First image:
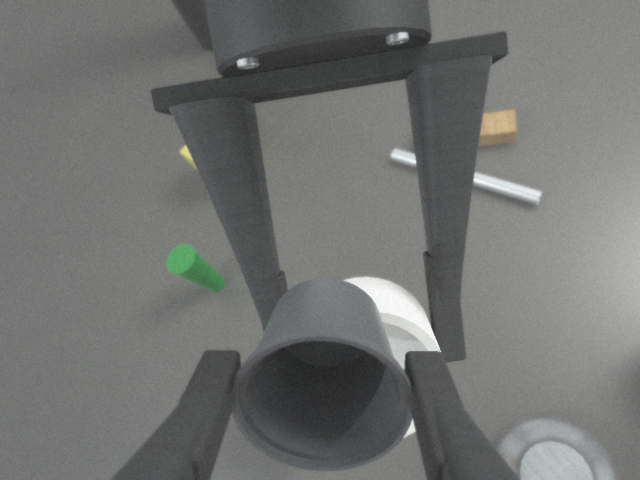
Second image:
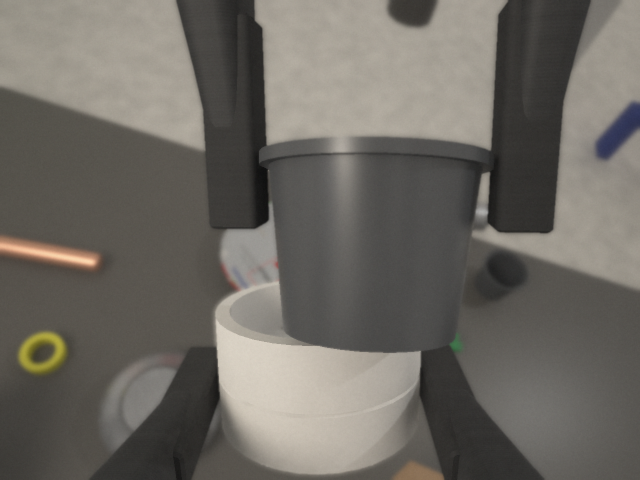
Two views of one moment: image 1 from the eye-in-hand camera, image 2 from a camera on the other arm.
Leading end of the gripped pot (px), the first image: x=326, y=324
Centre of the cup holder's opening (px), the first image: x=369, y=381
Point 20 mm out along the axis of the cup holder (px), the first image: x=375, y=433
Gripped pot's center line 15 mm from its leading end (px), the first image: x=324, y=365
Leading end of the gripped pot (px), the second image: x=368, y=329
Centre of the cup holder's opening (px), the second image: x=318, y=304
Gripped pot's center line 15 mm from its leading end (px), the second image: x=371, y=237
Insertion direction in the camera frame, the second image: [0.01, 0.98, 0.19]
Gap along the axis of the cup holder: 2.3 mm
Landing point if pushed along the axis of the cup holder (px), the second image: x=368, y=342
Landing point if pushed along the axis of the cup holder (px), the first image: x=326, y=320

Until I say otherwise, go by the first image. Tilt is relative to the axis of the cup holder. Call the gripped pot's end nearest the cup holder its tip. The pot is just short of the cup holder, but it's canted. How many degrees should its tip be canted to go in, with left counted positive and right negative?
+2°

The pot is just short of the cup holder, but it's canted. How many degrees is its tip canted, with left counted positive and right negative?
-2°

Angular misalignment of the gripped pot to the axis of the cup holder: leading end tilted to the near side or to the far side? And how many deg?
9° to the near side

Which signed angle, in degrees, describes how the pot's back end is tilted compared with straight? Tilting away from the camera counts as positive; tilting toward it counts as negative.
+9°

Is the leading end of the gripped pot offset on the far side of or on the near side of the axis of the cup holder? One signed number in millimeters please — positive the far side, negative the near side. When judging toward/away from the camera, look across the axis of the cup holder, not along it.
-18.7
